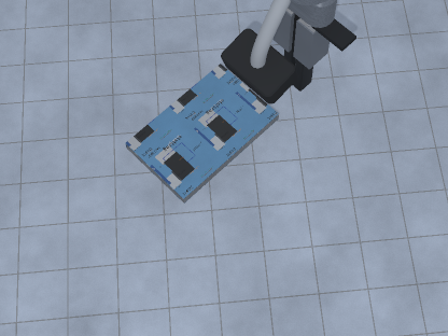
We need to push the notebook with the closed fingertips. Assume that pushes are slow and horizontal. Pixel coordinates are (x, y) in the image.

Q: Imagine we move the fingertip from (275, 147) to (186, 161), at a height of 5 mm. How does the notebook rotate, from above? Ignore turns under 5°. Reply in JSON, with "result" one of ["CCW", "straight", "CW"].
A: {"result": "CW"}
